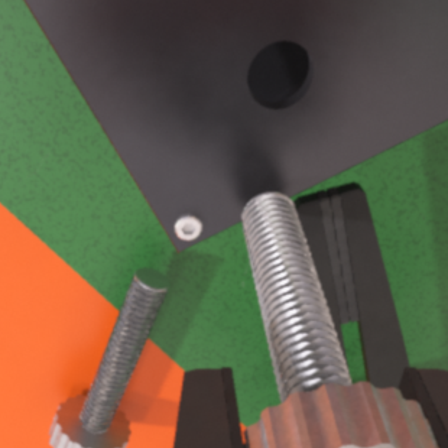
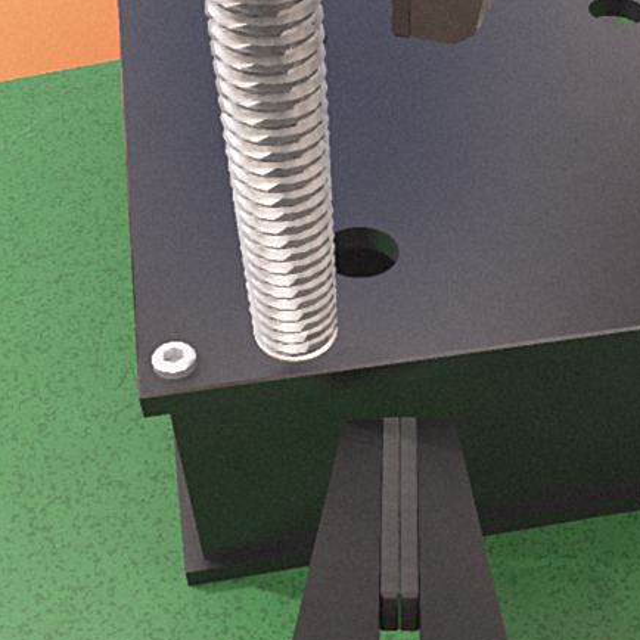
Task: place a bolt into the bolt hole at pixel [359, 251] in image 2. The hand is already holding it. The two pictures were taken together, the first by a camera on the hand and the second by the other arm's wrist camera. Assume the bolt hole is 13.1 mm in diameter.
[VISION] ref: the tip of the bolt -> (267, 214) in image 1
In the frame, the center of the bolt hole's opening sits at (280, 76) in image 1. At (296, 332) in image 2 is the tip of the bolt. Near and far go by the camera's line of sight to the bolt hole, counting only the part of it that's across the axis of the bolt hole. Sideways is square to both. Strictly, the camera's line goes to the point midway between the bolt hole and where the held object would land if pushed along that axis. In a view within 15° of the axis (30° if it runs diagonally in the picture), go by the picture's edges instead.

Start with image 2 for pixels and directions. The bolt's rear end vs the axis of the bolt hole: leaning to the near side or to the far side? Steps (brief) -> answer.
If it were straight, the bolt would be seen about 47° from end-on
It's seen about 42° from end-on
Its rear end leans 47 - 42 = 5° to the near side, so its tip points to the far side
Final answer: near side

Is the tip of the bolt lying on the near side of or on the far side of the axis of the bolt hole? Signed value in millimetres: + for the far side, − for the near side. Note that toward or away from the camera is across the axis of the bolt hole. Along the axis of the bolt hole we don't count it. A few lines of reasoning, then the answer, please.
Image 2: tip at (296, 332), bolt hole at (359, 251)
Image 1: tip at (267, 214), bolt hole at (280, 76)
Let g be the gap along the axis, d the offset away from image 2's camera, and s the offset to the right in image 2
s ≈ -10.1 mm
In image 2 it looks -11.2 mm out along the axis: 0.78 g + 0.63 d + 0.02 s = -11.2
In image 1 it looks 23.8 mm out along the axis: 0.34 g - 0.93 d + 0.15 s = 23.8
Solving: g = 6.1 mm, d = -25.0 mm
Final answer: -25.0

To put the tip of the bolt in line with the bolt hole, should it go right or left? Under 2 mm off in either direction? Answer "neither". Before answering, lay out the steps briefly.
Tip at (296, 332), bolt hole at (359, 251)
Gap along the axis ≈ 6.2 mm
Pushed straight in, it lands at (298, 363)
Its miss has a component of 65.2 px left
Scale that way ≈ 6.49 px/mm
Offset = 65.2 / 6.49 = 10.0 mm
Final answer: right
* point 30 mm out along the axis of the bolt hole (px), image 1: (306, 135)
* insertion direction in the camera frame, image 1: [0.00, -0.67, 0.74]
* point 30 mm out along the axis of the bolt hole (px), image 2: (357, 82)
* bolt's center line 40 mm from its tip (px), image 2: (272, 85)
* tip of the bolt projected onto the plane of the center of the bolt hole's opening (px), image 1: (264, 201)

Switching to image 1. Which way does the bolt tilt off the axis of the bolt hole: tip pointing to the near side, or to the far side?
near side
